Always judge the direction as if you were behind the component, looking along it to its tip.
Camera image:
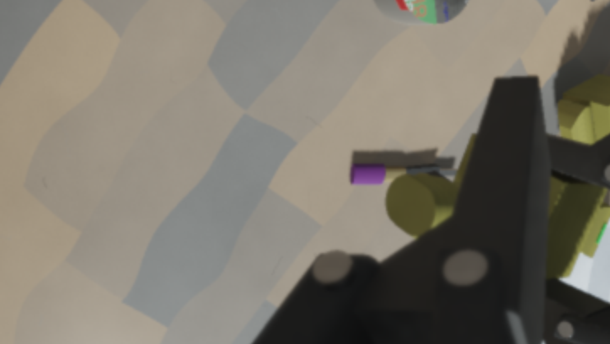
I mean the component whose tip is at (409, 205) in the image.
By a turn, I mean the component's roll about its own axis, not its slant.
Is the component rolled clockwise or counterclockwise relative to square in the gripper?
Counterclockwise

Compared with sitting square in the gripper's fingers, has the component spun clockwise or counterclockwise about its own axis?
Counterclockwise

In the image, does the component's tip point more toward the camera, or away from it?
Toward
